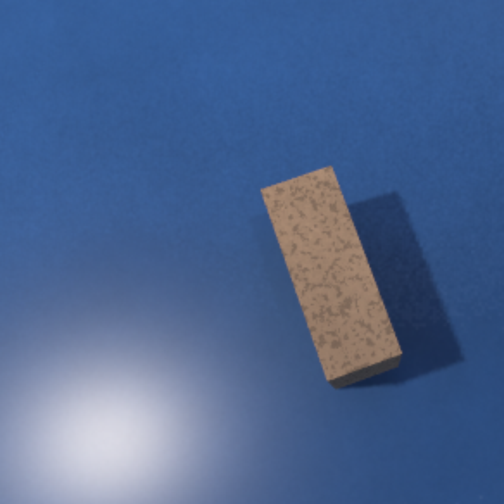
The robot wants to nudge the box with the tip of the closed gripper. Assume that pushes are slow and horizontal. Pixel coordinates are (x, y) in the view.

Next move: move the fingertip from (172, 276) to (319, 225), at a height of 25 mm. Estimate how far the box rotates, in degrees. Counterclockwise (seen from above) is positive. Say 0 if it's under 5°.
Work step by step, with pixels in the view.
In the view, it goes mostly right.
The center of mass is at (333, 283).
The push's line passes above the center of mass.
Pushing right, above the center of mass, turns it clockwise.
Answer: -29
